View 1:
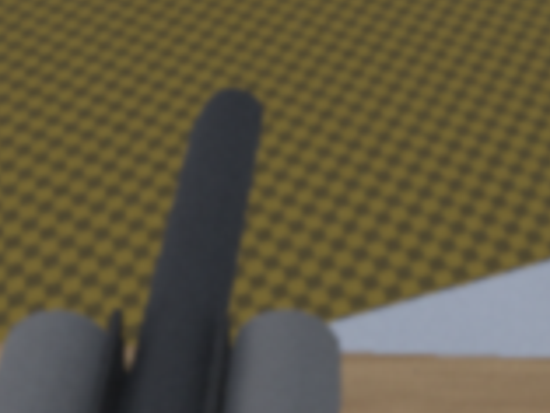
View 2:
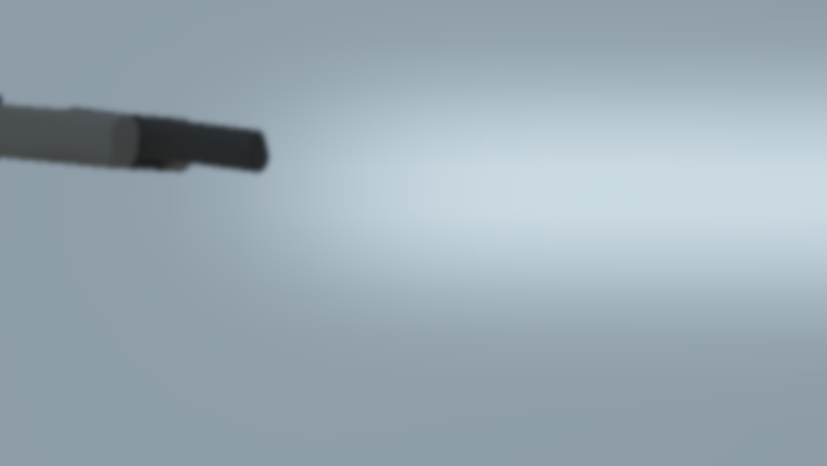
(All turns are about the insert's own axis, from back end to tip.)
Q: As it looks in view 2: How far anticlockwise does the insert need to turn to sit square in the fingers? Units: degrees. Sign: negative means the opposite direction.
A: -29
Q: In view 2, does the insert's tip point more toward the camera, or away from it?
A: Toward
